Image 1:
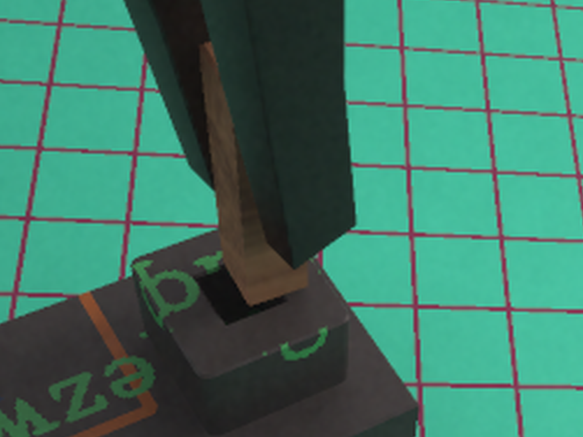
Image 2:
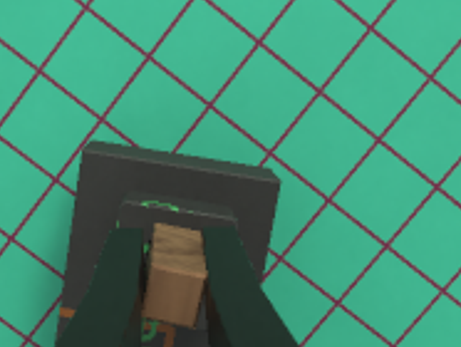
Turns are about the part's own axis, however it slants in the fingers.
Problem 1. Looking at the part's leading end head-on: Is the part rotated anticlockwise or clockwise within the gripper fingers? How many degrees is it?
13 degrees anticlockwise
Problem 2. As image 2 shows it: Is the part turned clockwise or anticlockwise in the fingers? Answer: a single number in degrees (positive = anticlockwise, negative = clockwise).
-13
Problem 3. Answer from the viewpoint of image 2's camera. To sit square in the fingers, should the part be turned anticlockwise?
Yes
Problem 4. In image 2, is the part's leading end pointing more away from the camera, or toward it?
Away
